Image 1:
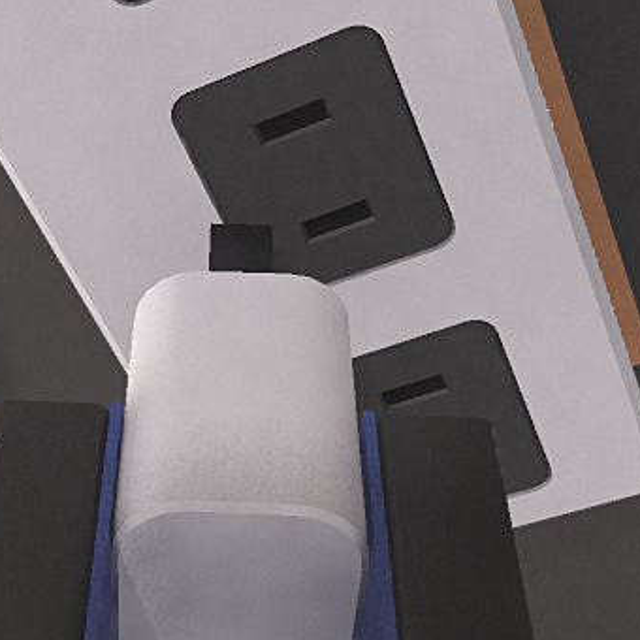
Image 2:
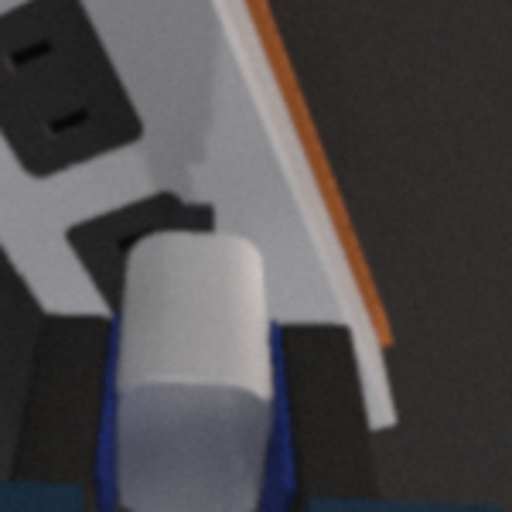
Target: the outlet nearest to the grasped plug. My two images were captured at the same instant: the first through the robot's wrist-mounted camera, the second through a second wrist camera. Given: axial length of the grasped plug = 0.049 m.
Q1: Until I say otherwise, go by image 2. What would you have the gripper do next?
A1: Turn the grasped plug 25.4 deg counterclockwise, as seen from its rear end. Move the grasped plug 7 mm left and 10 mm away from the camera. Then slide it straight in.
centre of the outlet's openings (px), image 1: (315, 173)
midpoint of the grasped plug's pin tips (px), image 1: (238, 279)
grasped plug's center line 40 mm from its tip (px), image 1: (235, 547)
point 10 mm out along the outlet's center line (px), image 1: (319, 226)
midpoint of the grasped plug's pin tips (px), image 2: (192, 237)
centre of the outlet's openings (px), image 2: (148, 267)
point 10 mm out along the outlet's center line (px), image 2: (146, 302)
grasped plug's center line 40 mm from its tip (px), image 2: (191, 405)
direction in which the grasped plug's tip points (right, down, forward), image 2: [0.09, -0.65, 0.75]
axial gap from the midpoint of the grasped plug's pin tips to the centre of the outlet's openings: 5 mm
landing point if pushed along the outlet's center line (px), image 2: (192, 222)
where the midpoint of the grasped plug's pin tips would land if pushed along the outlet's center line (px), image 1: (238, 254)
